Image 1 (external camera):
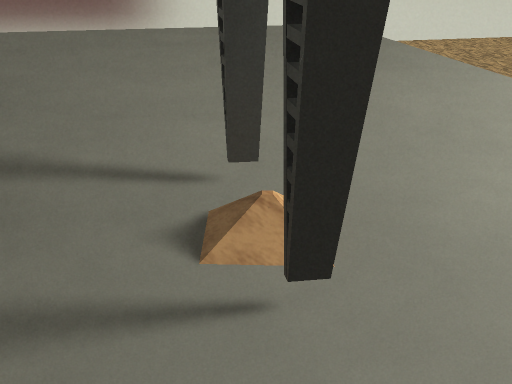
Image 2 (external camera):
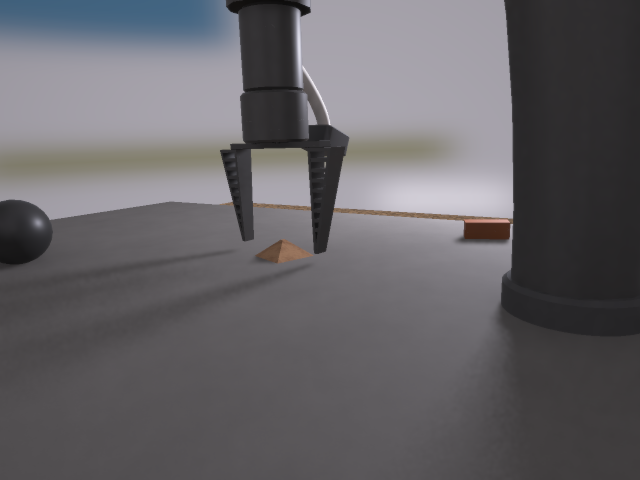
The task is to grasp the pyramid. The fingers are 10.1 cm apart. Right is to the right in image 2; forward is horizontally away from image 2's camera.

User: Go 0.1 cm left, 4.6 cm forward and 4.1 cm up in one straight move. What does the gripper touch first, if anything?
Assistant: Nothing
